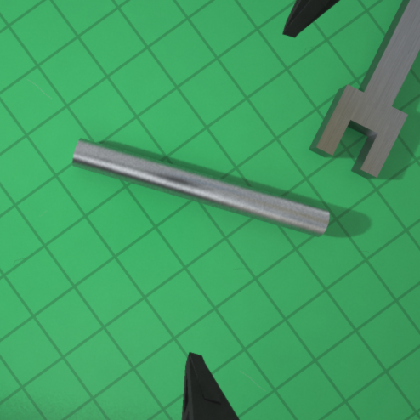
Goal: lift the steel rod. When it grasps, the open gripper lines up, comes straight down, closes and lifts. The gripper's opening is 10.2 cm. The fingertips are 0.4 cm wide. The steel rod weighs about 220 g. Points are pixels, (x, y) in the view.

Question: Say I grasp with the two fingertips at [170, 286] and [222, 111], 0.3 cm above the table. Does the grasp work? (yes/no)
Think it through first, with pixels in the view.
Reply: Way in: clear.
The fingers overlap it by 1.3 cm from their tips.
Width at the pads: 1.6 cm
Once gripped, the pads press on it head-on.
Weight: about 220 g
Center of mass: [199, 187], 0.1 cm horizontally from the middle of where it's gripped
The pads can hold that.
Answer: yes
